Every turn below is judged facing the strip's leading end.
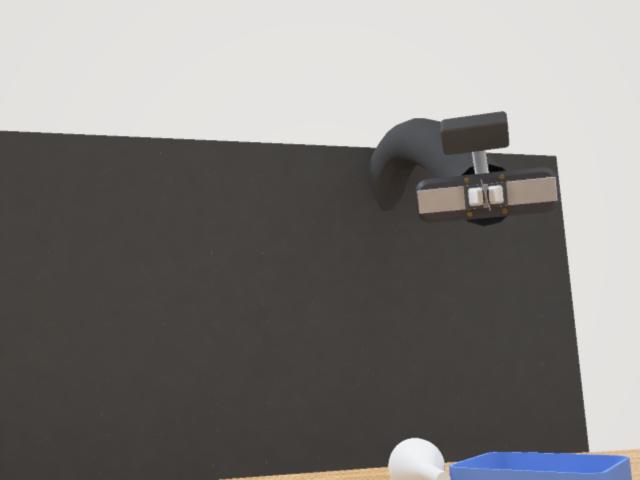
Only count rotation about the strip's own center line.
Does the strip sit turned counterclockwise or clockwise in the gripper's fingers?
Counterclockwise
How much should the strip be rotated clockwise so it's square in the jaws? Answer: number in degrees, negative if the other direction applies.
12
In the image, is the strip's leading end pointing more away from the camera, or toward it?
Toward
